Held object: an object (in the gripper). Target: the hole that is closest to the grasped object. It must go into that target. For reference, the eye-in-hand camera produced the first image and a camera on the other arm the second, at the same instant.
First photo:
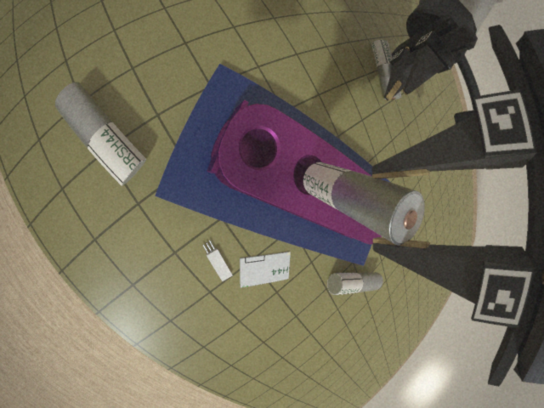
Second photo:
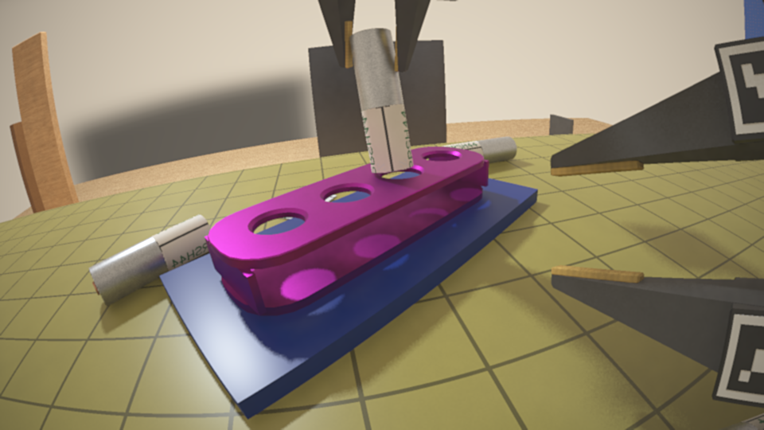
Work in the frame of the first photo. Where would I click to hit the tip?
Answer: (318, 179)
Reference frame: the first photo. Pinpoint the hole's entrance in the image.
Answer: (310, 174)
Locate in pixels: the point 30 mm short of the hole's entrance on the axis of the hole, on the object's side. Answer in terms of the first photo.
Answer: (345, 176)
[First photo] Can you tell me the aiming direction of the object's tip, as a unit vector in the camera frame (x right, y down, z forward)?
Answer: [-0.30, -0.30, 0.91]
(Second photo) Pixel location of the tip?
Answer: (392, 169)
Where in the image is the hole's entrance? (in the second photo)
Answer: (400, 171)
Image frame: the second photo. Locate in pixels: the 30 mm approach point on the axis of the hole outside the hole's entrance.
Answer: (397, 113)
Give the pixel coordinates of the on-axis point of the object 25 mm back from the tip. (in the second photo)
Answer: (384, 120)
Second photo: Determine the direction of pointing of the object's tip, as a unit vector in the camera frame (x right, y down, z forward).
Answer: [0.16, 0.96, 0.22]
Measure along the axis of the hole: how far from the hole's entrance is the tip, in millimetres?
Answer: 2 mm
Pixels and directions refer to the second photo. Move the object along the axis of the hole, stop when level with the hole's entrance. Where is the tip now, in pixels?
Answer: (393, 173)
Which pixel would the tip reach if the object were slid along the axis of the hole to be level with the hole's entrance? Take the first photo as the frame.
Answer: (316, 179)
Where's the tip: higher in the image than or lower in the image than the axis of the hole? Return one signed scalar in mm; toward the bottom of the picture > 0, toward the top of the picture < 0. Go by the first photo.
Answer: 2
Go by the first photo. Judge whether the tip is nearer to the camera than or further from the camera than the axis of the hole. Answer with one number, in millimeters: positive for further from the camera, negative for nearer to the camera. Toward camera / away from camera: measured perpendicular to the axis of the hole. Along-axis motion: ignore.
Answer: 5
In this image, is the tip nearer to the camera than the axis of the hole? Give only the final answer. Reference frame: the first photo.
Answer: no
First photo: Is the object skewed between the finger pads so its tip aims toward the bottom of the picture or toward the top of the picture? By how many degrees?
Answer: 17° up
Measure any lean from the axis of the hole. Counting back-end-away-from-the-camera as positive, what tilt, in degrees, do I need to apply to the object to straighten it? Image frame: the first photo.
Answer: 8 degrees
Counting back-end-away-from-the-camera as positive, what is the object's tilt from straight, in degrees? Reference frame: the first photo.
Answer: -8 degrees
